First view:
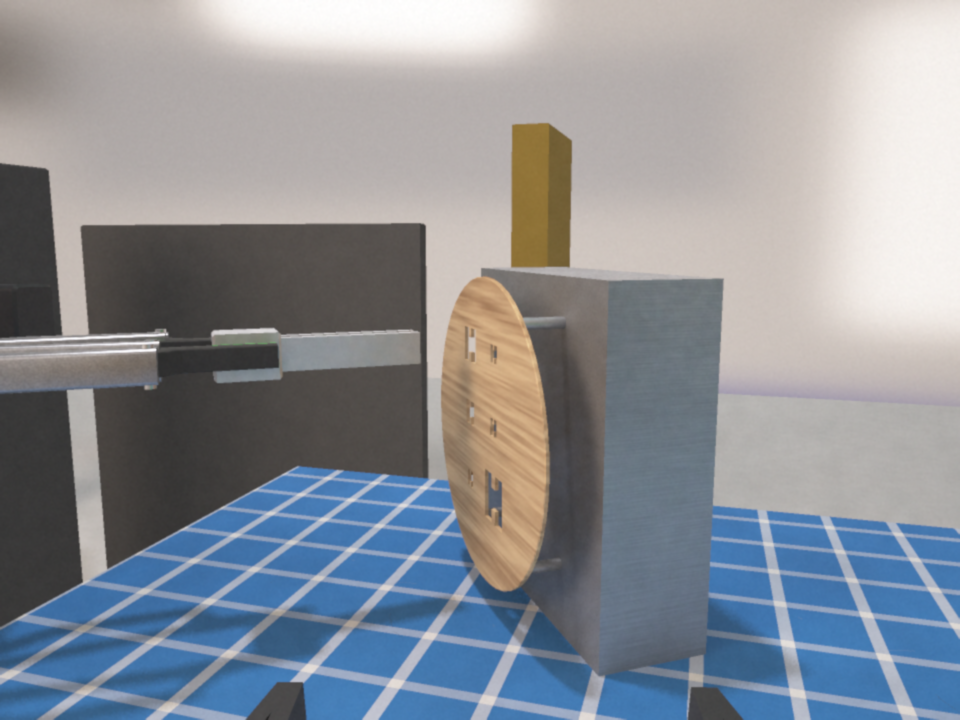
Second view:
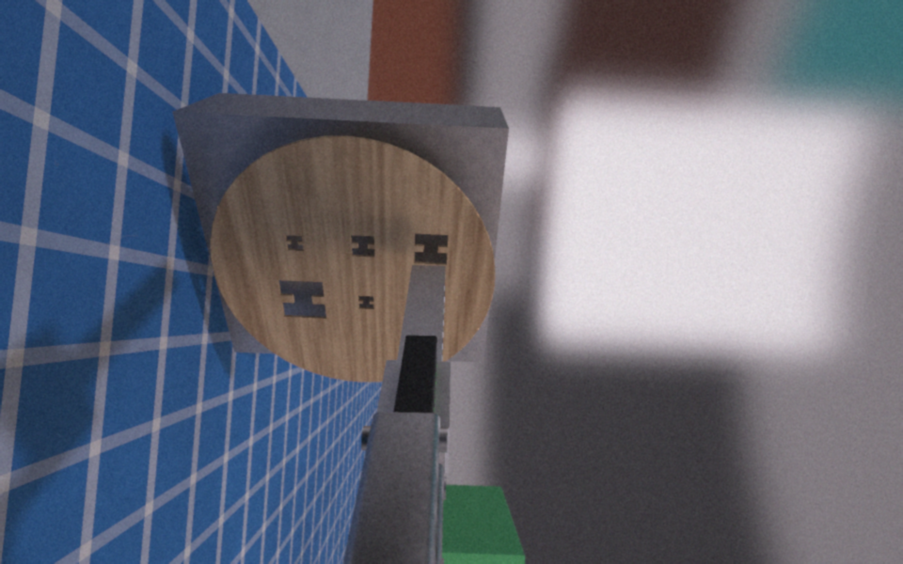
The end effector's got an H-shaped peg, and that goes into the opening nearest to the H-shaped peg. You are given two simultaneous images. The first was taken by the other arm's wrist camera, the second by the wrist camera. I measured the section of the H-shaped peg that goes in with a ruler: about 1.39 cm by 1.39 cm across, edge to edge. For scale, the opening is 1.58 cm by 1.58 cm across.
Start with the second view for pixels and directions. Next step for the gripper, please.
Shift the H-shaped peg 0.7 mm to the near side. Then slide it straight in.
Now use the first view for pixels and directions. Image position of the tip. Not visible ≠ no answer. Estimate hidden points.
[415, 346]
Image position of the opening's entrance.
[470, 344]
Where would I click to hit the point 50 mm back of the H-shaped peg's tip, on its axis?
[302, 351]
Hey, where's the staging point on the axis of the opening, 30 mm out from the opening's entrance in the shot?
[406, 347]
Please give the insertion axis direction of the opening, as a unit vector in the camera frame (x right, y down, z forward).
[0.94, -0.05, 0.33]
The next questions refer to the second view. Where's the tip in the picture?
[428, 279]
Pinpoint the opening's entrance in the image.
[430, 249]
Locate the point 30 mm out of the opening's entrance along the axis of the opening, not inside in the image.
[427, 282]
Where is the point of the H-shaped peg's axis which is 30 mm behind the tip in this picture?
[424, 323]
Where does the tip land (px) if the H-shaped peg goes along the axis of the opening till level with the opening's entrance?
[431, 250]
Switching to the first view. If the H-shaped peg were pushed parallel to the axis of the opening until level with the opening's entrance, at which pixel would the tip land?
[470, 343]
